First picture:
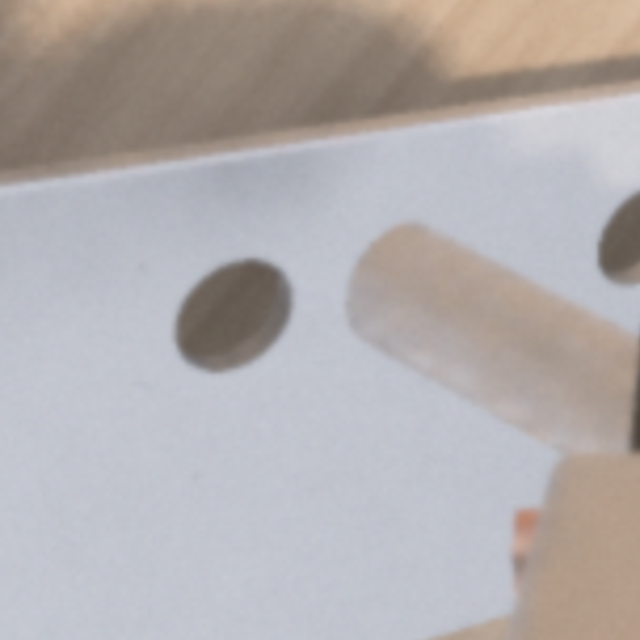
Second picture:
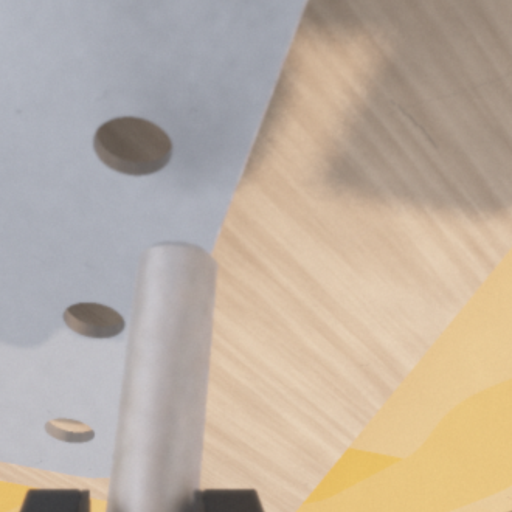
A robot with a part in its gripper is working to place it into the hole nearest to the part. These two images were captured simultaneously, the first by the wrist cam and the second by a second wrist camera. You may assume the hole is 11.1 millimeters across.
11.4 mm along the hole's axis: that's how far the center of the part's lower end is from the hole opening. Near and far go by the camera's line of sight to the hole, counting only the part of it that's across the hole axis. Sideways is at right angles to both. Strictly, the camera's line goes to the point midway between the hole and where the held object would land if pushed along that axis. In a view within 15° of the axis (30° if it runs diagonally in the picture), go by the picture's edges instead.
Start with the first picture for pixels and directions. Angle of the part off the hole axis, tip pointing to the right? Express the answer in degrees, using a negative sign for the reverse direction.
-13
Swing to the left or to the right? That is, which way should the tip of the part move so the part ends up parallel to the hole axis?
Right
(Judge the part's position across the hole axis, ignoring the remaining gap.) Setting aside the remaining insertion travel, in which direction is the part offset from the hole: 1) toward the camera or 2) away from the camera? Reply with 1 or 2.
1
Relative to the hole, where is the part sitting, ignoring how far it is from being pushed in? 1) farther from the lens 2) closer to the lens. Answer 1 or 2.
2
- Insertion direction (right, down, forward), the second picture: [0.13, -0.76, 0.64]
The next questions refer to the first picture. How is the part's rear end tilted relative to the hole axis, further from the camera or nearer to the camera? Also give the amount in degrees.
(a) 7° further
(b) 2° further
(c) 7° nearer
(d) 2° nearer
a
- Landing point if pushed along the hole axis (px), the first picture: (316, 212)
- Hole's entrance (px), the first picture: (234, 316)
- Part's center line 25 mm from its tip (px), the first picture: (613, 401)
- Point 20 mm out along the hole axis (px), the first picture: (350, 440)
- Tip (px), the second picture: (178, 254)
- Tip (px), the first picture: (383, 277)
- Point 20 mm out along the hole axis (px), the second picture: (111, 259)
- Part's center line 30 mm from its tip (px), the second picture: (155, 480)
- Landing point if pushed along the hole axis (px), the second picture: (186, 193)
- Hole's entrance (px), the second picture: (132, 147)
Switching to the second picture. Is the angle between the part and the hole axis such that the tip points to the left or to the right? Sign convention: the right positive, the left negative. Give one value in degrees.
-2
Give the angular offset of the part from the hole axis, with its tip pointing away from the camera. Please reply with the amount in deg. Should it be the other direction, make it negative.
-15
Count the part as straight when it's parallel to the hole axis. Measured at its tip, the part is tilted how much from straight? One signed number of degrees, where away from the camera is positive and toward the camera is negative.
-15°
